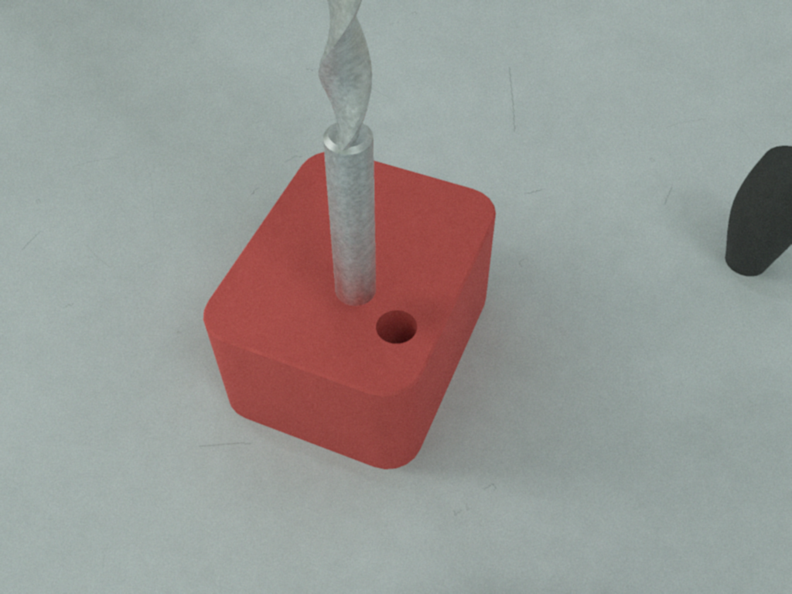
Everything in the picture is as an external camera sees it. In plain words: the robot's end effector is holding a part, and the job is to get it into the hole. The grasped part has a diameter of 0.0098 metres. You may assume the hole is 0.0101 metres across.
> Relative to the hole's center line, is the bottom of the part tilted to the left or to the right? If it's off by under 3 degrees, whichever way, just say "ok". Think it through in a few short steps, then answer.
Bottom at (355, 291)
50 mm back along its center line: (348, 135)
If it were straight, that would be at (343, 133)
The difference has a component of 4.6 px to the right
At about 5.16 px/mm, that's 4.6 / 5.16 = 0.9 mm
Its back end leans asin(0.9 / 50) = 1° that way, so its bottom points to the left
Answer: ok
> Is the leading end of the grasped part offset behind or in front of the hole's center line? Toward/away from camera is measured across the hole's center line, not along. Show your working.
Bottom at (355, 291), hole at (396, 326)
Gap along the axis ≈ 7.2 mm
Pushed straight in, it lands at (357, 309)
Its miss has a component of 18.8 px away from the viewer
Scale that way ≈ 3.3 px/mm
Offset = 18.8 / 3.3 = 5.7 mm
Answer: behind
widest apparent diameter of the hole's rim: 41 px
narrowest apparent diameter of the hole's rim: 34 px
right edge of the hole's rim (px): (417, 325)
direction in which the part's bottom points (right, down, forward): [-0.01, 0.60, 0.80]
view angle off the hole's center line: 36 degrees
